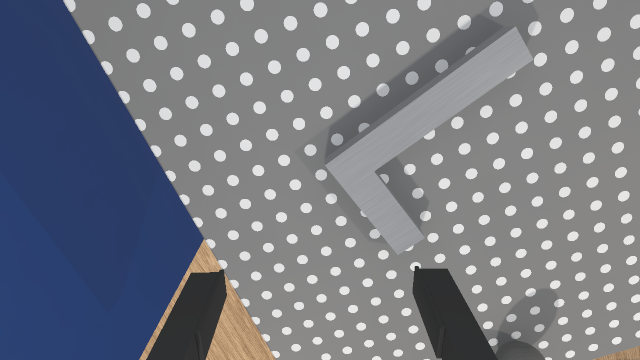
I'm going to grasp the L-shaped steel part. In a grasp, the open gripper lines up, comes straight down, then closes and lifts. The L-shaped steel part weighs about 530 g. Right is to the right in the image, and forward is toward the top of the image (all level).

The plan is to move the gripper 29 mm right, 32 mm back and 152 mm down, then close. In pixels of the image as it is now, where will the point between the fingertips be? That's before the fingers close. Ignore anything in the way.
(359, 186)

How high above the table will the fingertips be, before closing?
7 mm

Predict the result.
It swings in the fingers, since they grip too far from its center of mass.

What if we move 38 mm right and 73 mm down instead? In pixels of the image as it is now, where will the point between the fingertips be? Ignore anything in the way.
(398, 185)

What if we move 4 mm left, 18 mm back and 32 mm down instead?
(307, 268)

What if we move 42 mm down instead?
(318, 215)

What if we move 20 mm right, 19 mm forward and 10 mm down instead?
(386, 208)

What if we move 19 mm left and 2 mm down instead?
(255, 277)

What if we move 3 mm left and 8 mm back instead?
(310, 303)
